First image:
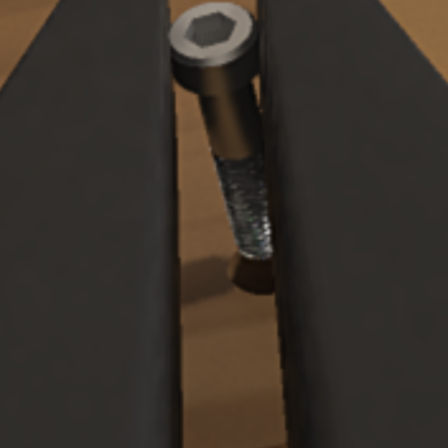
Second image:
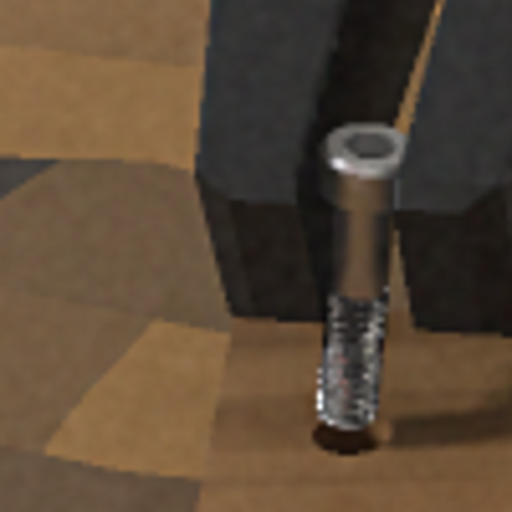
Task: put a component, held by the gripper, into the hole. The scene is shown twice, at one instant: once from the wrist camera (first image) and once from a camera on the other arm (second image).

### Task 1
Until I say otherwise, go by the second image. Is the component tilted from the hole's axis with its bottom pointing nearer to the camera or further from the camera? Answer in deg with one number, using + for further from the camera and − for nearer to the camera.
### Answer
3
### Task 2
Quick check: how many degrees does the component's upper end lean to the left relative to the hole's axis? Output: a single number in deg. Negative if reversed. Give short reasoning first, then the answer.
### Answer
Bottom at (347, 412)
20 mm back along its center line: (365, 201)
If it were straight, that would be at (329, 196)
The difference has a component of 36.0 px to the right
At about 12.99 px/mm, that's 36.0 / 12.99 = 2.8 mm
Its upper end leans asin(2.8 / 20) = 8° that way, so its bottom points to the left
Answer: -8
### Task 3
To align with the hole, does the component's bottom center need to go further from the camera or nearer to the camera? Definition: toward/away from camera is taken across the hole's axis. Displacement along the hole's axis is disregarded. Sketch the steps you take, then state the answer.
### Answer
The second image: bottom at (347, 412), hole at (352, 433)
The first image: bottom at (262, 239), hole at (264, 268)
Let g be the gap along the axis, d the offset away from the second image's camera, and s the offset to the right in the second image
s ≈ -0.3 mm
In the second image it looks 1.7 mm out along the axis: 0.84 g + 0.54 d = 1.7
In the first image it looks 2.5 mm out along the axis: 0.68 g - 0.69 d - 0.23 s = 2.5
Solving: g = 2.6 mm, d = -0.9 mm
Answer: Further
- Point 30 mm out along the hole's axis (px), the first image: (255, 10)
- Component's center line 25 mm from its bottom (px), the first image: (210, 29)
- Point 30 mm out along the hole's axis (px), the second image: (325, 106)
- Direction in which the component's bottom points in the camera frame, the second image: [-0.09, 0.71, 0.70]
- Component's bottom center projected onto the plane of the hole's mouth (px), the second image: (349, 439)
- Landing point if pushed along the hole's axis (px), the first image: (263, 260)
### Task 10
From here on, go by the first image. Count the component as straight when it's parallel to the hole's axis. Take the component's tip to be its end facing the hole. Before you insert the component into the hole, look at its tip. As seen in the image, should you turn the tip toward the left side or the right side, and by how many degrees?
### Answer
The left side, 8 degrees
